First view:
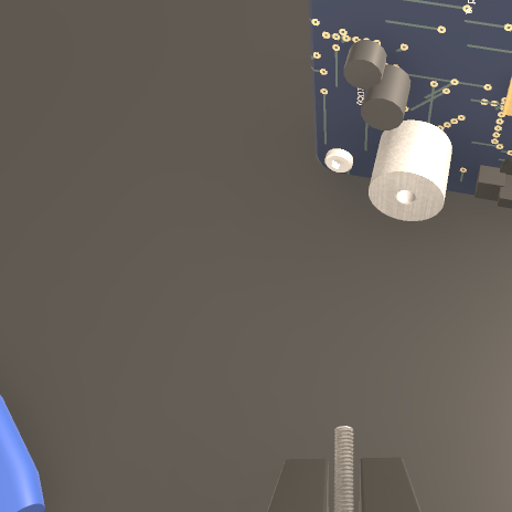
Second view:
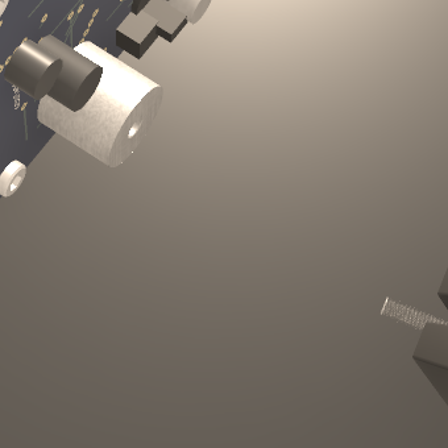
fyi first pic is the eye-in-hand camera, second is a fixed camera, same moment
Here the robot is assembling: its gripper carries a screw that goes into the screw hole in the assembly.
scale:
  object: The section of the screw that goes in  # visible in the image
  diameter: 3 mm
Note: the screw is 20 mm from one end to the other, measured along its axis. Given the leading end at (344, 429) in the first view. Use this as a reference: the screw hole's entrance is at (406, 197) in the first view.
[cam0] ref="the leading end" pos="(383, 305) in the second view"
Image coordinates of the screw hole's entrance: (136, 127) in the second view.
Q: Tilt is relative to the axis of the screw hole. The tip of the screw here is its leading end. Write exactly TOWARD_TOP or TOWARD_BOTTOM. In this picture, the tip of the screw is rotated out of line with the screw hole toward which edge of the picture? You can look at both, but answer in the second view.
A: TOWARD_BOTTOM
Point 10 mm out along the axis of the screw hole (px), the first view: (397, 239)
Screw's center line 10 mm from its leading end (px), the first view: (344, 495)
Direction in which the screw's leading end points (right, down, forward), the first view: [-0.03, -0.82, 0.57]
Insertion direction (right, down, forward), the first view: [0.16, -0.80, 0.57]
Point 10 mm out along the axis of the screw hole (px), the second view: (189, 161)
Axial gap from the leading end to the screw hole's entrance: 46.9 mm
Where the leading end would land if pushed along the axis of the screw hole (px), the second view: (126, 140)
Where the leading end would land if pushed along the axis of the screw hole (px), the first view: (392, 196)
